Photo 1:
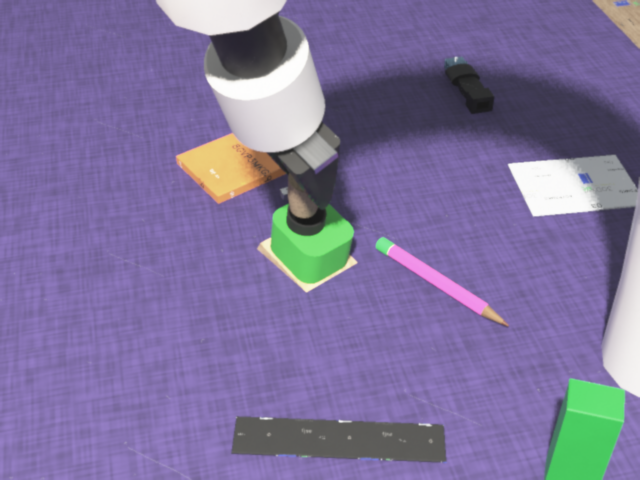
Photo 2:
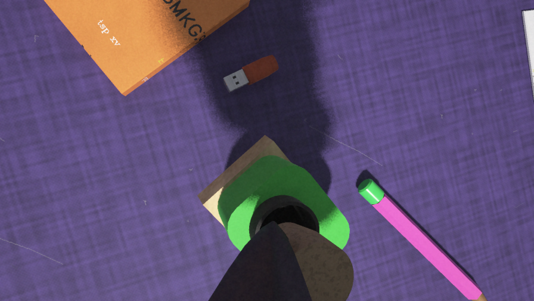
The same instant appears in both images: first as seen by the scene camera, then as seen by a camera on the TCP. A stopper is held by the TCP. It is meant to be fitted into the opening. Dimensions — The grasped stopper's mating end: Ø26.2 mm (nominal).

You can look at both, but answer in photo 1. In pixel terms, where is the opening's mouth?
(306, 212)
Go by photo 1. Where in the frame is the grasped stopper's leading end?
(303, 207)
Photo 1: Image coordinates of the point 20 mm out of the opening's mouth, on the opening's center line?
(309, 194)
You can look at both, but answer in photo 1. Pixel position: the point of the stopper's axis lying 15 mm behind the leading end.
(305, 194)
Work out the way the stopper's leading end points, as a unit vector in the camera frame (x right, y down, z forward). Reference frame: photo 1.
[-0.10, 0.65, 0.75]
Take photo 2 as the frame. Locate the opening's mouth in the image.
(288, 234)
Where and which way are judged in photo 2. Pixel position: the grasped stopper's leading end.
(285, 245)
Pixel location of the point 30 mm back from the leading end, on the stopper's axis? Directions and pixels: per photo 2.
(315, 281)
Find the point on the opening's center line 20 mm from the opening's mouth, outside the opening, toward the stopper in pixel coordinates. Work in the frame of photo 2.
(305, 254)
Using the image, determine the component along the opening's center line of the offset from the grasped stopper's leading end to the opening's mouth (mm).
6.2 mm
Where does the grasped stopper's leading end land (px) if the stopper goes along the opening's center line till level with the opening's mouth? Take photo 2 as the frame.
(280, 239)
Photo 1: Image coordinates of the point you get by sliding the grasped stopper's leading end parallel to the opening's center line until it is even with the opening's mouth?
(302, 213)
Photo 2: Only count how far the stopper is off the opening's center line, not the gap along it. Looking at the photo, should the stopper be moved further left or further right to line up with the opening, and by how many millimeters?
Further right, 3.3 mm
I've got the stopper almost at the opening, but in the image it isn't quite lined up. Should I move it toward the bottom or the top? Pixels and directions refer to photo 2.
top
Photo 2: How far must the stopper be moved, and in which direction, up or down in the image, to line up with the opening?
1.7 mm up
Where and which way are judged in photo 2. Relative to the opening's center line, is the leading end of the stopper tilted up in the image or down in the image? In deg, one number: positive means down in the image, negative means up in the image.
0
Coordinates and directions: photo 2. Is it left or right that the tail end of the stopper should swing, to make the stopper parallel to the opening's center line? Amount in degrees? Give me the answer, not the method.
0°
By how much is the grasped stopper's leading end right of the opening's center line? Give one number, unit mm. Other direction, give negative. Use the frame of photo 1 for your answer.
-3.1
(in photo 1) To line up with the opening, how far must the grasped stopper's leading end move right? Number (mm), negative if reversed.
+3.1
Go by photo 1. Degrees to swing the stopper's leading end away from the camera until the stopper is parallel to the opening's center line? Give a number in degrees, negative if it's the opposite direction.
0
